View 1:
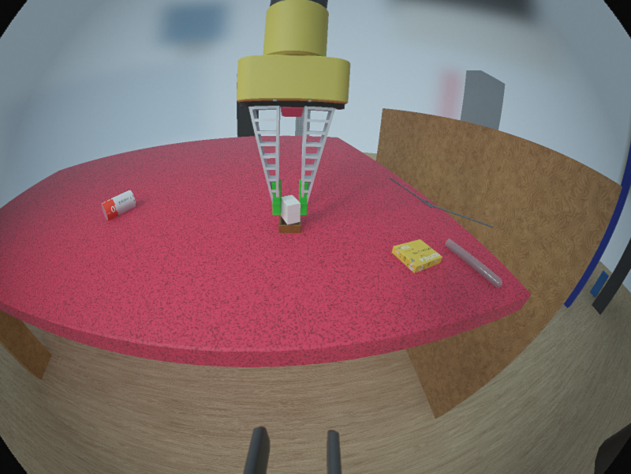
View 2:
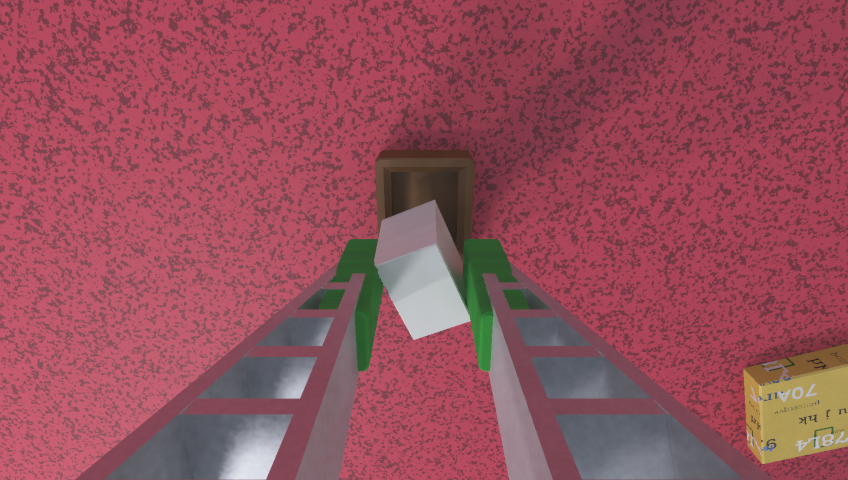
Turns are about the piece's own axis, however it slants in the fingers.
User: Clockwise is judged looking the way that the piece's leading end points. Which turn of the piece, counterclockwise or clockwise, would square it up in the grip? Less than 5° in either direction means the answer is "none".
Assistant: Clockwise

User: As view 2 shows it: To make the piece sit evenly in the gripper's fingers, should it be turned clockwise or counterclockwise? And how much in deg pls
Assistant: Clockwise, 23°

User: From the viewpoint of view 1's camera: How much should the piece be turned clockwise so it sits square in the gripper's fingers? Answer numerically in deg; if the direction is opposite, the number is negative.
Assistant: +23

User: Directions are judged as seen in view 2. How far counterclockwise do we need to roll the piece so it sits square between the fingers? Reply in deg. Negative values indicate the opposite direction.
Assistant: -23
